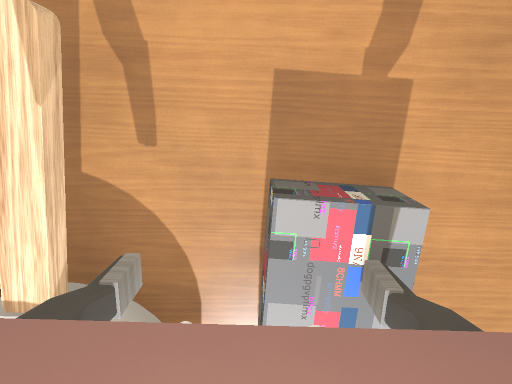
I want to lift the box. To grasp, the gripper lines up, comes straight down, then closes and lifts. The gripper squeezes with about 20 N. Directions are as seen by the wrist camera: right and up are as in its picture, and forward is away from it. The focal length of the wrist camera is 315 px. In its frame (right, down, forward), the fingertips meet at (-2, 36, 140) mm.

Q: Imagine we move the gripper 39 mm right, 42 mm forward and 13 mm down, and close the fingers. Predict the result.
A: It's held firmly, and lifts cleanly.

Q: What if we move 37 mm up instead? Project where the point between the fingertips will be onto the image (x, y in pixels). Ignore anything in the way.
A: (252, 188)

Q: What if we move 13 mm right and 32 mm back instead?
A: (290, 296)

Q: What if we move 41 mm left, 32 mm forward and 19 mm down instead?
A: (177, 293)

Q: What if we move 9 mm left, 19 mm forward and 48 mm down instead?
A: (235, 359)

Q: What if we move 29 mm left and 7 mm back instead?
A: (183, 276)

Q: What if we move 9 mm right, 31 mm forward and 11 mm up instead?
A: (270, 237)
